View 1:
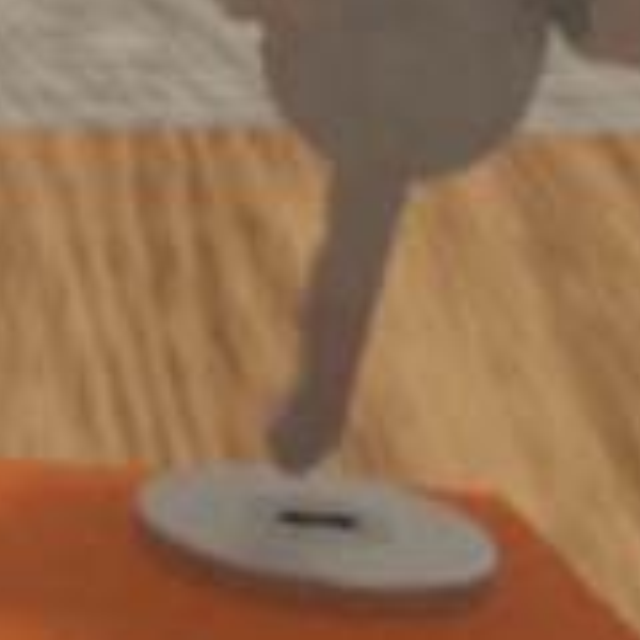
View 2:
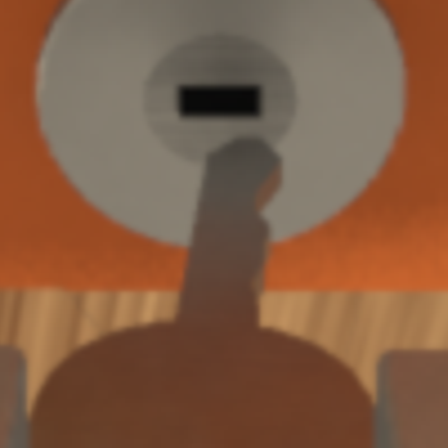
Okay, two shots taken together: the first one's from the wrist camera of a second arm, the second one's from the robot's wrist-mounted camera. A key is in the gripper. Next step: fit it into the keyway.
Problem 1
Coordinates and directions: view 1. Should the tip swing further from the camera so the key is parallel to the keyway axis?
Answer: yes

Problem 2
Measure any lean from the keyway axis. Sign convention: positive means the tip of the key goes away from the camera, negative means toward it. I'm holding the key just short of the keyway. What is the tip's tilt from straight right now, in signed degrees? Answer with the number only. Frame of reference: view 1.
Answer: -2

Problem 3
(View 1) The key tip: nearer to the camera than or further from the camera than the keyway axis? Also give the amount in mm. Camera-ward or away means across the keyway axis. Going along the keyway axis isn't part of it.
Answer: further, 1.6 mm

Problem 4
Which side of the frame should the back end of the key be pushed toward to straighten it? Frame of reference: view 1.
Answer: Left

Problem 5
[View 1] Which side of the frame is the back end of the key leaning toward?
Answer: Right
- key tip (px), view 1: (287, 470)
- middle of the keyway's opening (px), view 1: (318, 520)
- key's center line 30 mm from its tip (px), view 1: (384, 115)
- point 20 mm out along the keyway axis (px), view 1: (358, 282)
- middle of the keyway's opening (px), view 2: (220, 101)
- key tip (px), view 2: (250, 150)
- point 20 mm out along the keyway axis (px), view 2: (220, 244)
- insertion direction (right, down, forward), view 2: [0.06, -0.56, 0.83]
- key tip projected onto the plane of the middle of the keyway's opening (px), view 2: (249, 128)
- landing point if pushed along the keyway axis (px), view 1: (281, 508)
